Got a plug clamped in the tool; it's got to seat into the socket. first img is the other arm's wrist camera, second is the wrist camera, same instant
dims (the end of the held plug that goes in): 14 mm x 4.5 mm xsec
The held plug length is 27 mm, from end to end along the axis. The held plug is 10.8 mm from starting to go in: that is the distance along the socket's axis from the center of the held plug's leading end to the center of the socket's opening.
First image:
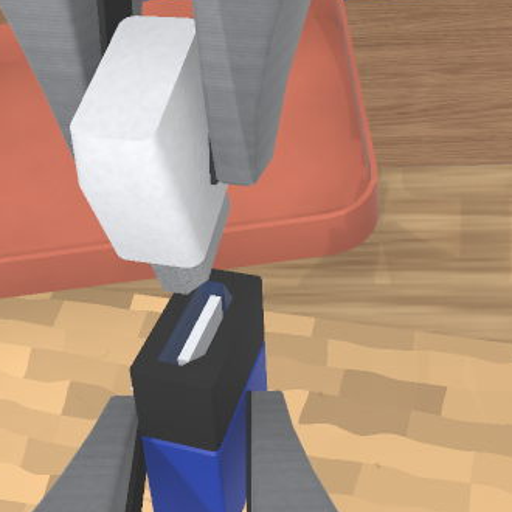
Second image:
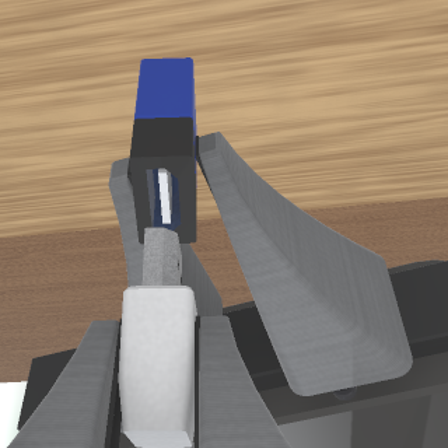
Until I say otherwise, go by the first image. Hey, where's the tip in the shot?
(201, 240)
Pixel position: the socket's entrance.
(199, 321)
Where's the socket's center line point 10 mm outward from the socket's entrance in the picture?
(192, 253)
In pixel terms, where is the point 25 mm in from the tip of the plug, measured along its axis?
(141, 87)
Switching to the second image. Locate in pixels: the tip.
(165, 245)
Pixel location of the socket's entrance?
(164, 202)
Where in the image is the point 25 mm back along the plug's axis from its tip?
(160, 425)
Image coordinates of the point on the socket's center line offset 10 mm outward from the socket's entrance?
(162, 248)
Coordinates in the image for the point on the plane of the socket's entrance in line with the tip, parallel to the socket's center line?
(167, 195)
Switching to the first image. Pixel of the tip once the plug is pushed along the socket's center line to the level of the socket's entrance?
(208, 313)
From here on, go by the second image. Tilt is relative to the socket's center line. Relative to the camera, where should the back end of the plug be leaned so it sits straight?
Toward the camera
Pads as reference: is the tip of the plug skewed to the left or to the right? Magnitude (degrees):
right, 2°
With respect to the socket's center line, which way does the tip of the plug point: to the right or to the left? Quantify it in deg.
left, 1°
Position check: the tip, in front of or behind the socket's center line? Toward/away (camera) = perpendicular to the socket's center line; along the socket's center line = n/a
in front
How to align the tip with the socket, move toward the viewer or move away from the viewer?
away
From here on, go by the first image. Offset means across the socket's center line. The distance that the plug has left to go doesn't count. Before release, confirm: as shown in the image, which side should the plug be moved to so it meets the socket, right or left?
Left
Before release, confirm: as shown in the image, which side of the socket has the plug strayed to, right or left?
Right
